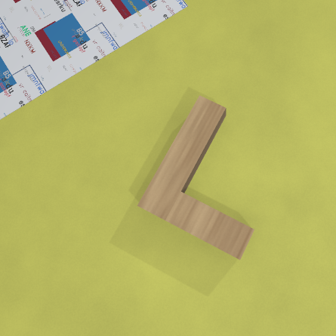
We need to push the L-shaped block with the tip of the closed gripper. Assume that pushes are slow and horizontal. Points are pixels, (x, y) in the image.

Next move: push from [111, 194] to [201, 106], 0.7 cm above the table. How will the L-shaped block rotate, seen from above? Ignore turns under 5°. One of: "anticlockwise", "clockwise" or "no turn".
clockwise
